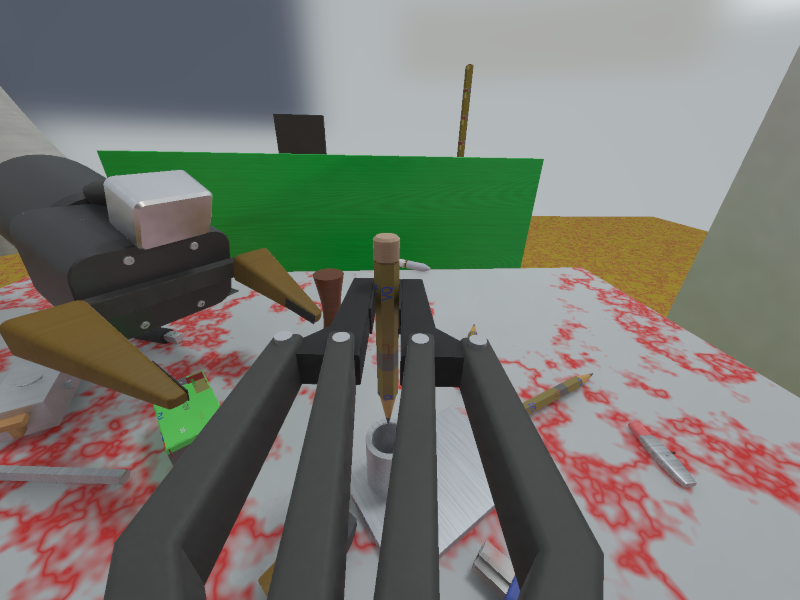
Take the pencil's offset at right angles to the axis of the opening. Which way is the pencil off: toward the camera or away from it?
Away from the camera, 3.2 mm.
